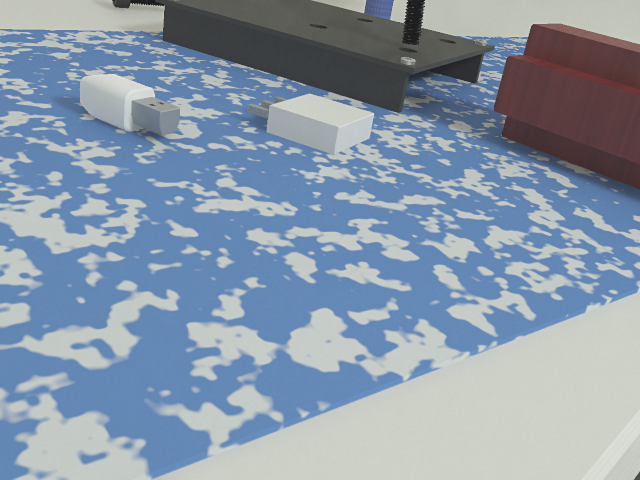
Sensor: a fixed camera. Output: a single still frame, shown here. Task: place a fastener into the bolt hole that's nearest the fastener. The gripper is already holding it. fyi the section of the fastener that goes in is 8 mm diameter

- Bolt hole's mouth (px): (408, 50)
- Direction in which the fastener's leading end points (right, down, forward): [-0.07, 0.89, 0.44]
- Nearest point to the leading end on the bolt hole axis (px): (409, 44)
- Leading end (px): (410, 42)
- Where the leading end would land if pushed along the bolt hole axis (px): (409, 48)
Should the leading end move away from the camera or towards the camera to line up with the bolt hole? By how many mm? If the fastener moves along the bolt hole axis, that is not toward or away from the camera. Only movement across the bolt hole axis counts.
Can't tell exactly from this view: probably between 8.0 mm towards and 2.0 mm away. A closer look or another angle would help.
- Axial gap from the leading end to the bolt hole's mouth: 2.2 mm
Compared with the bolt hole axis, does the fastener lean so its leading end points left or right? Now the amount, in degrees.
Right, 4°
